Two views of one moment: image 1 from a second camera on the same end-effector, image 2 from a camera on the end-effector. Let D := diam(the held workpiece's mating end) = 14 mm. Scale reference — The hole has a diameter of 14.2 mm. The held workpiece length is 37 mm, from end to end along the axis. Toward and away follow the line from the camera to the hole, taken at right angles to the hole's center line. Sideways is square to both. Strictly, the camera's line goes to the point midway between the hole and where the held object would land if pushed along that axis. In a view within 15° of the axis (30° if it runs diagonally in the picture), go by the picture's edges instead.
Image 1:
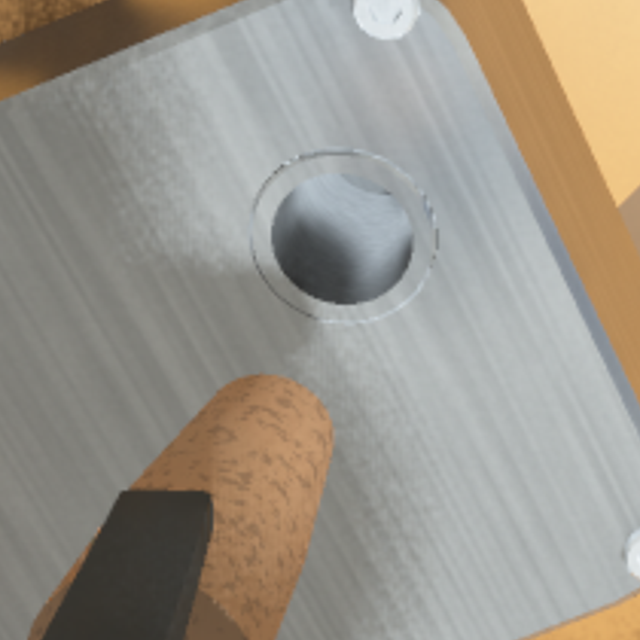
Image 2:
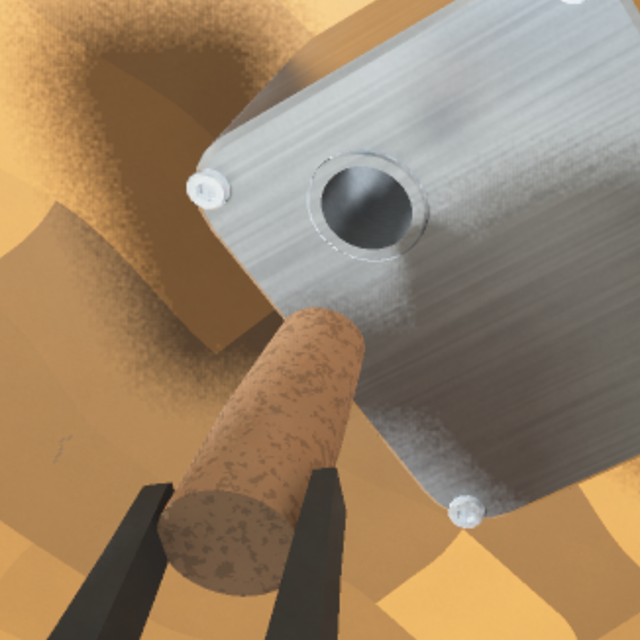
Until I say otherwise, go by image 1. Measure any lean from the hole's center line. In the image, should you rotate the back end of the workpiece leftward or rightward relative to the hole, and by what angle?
Rightward, 3°

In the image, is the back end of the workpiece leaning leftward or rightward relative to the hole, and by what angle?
Leftward, 3°

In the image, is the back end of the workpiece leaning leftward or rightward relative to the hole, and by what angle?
Leftward, 3°

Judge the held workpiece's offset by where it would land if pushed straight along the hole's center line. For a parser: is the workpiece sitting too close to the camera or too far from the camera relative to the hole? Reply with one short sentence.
It is too far from the camera.
